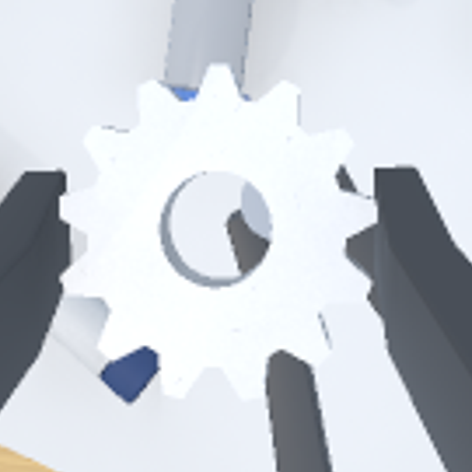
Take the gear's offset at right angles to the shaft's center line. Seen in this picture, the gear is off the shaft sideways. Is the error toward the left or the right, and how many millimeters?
Toward the left, 7.0 mm
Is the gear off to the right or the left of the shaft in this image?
The left
